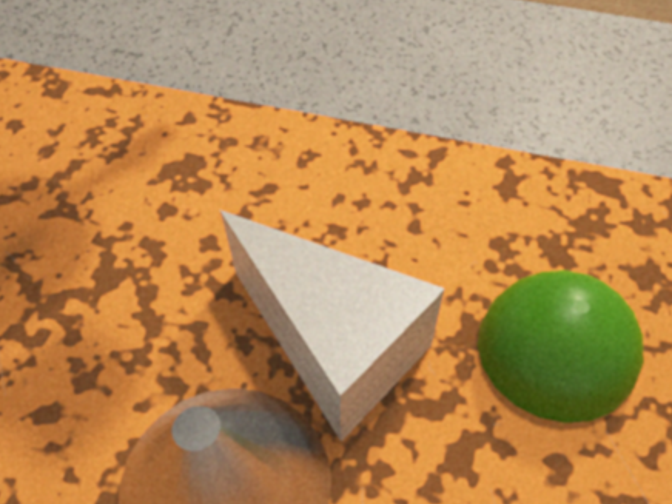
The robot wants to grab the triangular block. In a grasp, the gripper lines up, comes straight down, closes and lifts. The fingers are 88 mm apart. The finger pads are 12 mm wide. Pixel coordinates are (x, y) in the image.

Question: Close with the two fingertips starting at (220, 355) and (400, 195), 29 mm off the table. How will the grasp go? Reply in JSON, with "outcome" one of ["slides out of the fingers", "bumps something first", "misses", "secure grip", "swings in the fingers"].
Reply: {"outcome": "secure grip"}
